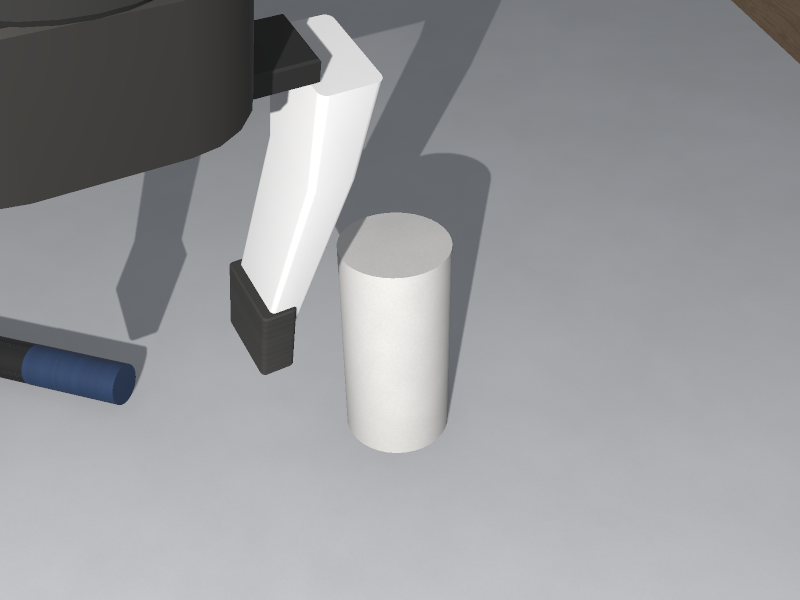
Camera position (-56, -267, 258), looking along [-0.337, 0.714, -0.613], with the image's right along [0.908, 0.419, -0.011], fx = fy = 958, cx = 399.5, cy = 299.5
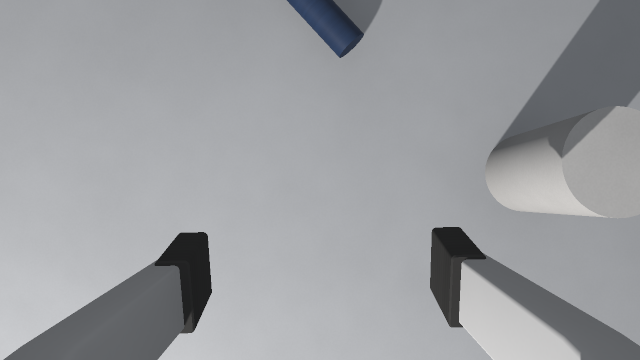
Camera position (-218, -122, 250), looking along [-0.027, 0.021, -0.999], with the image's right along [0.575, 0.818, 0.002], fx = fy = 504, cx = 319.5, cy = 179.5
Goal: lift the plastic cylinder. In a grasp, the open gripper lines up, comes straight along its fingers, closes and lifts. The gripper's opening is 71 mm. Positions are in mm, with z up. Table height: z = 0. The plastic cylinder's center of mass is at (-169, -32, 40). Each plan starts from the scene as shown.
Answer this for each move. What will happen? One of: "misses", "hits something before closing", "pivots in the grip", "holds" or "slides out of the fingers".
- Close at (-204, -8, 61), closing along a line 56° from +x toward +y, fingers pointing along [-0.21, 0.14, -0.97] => misses
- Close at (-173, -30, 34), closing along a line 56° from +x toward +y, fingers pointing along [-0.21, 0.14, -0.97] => holds
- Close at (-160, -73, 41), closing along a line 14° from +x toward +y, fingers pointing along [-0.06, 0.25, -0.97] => misses
